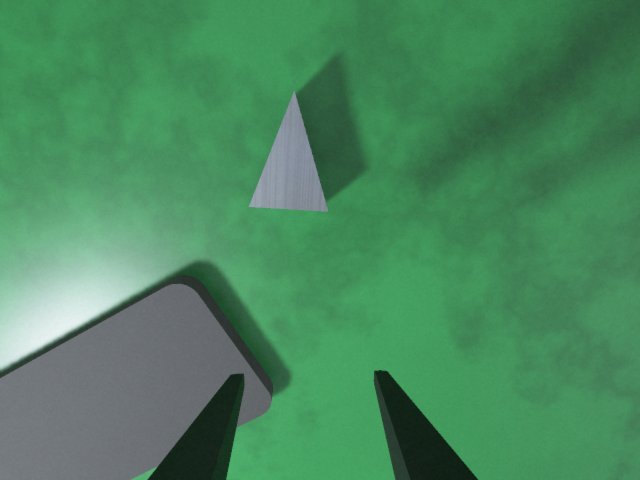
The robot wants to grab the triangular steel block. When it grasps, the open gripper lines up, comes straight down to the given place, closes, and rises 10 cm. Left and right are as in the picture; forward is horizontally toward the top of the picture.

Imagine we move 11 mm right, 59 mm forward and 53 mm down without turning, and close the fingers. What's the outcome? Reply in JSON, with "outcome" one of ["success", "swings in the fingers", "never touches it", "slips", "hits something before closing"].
{"outcome": "hits something before closing"}

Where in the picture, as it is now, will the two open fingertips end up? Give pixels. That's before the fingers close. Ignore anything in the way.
[284, 170] and [385, 169]

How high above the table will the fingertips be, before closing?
6 mm

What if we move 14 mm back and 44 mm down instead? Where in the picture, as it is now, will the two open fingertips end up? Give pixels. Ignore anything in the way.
[261, 342] and [355, 340]

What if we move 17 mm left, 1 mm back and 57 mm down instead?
[226, 302] and [316, 300]

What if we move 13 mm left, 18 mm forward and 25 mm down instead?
[214, 294] and [327, 292]

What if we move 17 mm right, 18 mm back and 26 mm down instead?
[299, 374] and [402, 372]

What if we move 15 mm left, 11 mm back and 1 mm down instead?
[199, 404] and [325, 401]

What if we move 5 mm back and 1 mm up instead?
[244, 393] and [373, 390]

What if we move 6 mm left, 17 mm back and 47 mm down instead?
[249, 343] and [341, 341]

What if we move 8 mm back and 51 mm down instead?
[263, 320] and [354, 319]
